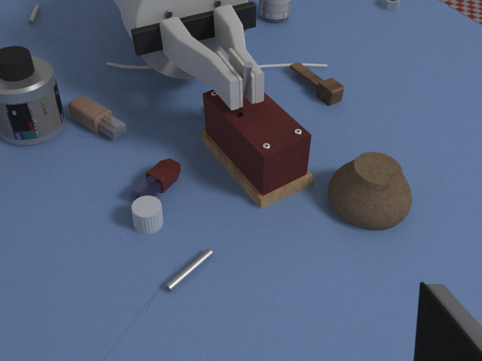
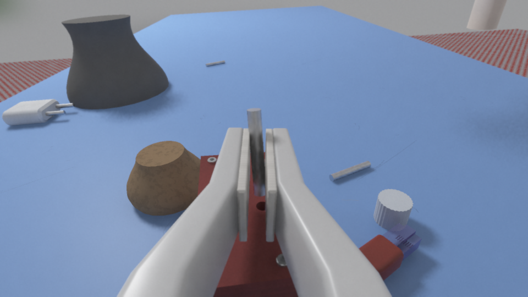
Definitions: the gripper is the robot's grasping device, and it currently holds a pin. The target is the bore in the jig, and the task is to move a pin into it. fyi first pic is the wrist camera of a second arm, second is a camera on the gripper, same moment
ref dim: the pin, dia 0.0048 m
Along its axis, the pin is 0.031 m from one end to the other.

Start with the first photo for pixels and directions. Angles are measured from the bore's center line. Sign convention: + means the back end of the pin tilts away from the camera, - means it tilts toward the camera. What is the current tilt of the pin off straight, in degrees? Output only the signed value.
-8
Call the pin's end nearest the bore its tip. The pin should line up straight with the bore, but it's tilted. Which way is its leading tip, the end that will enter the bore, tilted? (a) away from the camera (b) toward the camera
a
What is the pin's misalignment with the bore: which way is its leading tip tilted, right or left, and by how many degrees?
Left, 9 degrees
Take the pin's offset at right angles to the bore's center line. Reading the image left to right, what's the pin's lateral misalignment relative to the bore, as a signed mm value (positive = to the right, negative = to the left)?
+1 mm
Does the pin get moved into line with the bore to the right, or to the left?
left
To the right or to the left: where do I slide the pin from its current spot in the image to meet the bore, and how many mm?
To the left, 1 mm
